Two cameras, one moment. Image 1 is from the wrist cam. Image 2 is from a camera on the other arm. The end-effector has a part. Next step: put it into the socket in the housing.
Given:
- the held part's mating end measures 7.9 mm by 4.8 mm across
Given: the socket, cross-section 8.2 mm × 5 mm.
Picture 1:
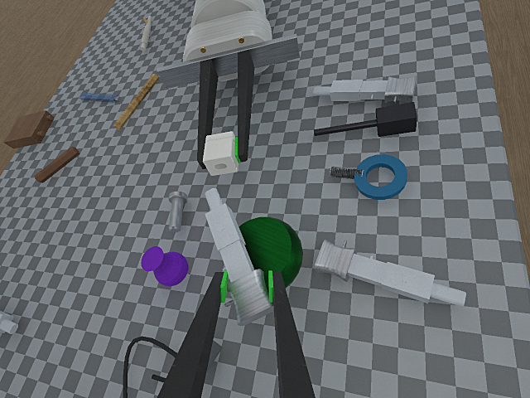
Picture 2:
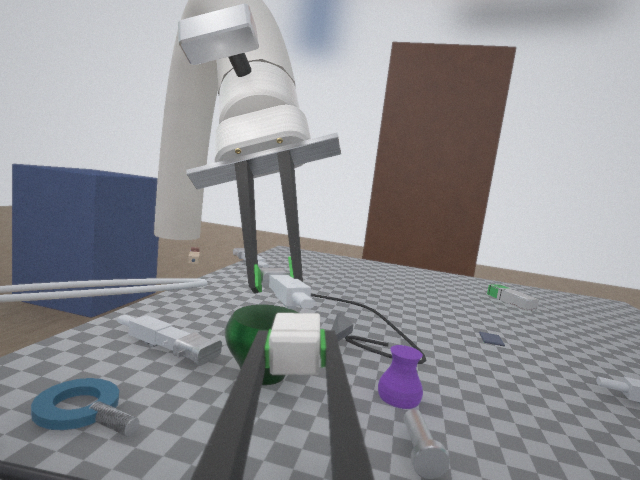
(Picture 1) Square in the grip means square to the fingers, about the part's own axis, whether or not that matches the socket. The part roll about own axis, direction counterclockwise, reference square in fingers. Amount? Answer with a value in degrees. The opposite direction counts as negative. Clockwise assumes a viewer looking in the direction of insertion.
18

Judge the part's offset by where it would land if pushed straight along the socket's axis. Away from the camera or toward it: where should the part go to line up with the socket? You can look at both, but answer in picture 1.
Away from it

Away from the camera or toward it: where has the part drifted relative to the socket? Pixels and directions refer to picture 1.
Toward it

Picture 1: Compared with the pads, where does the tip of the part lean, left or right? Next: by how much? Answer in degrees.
22 degrees left

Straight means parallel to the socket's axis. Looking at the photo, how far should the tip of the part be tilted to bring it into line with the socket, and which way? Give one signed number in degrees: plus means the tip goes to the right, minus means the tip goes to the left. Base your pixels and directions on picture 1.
22°

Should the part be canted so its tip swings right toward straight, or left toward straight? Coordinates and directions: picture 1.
Right

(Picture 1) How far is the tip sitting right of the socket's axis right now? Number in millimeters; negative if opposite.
-4.4
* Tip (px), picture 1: (210, 191)
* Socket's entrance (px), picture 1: (220, 166)
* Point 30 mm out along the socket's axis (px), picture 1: (216, 204)
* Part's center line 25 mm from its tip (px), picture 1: (223, 225)
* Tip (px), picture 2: (307, 303)
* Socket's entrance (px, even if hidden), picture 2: (298, 329)
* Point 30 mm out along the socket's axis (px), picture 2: (302, 304)
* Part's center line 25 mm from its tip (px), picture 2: (293, 292)
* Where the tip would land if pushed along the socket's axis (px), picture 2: (305, 323)
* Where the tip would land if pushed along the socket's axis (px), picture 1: (213, 164)

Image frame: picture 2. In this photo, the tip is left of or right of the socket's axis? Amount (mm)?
2.9 mm right
